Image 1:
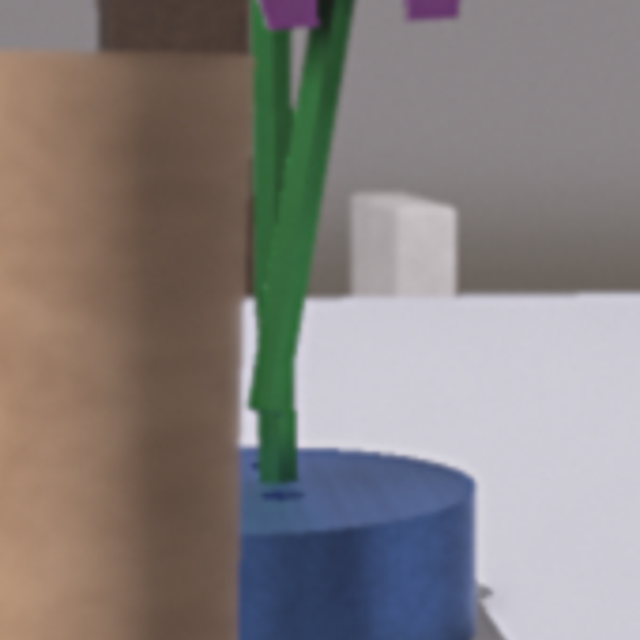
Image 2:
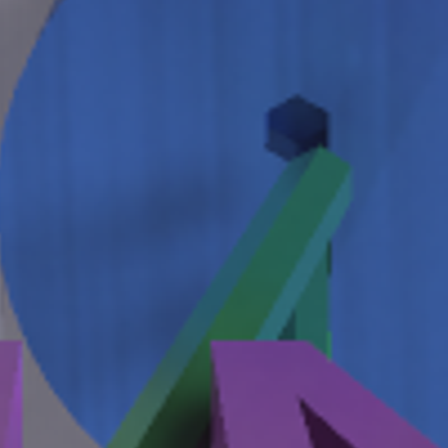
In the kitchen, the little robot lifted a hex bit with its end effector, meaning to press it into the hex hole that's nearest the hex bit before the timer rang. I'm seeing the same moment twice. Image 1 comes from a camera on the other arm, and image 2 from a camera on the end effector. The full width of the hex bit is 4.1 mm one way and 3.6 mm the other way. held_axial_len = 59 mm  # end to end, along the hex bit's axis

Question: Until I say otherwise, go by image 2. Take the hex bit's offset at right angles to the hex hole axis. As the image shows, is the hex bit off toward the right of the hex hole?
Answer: Yes

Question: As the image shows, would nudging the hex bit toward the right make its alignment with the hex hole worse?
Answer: Yes

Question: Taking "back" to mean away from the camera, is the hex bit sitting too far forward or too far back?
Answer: too far back

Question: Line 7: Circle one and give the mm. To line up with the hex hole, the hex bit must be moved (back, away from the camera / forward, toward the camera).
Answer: Forward, toward the camera, 0.6 mm

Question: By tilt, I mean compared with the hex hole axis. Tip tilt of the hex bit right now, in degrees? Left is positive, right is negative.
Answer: -10°
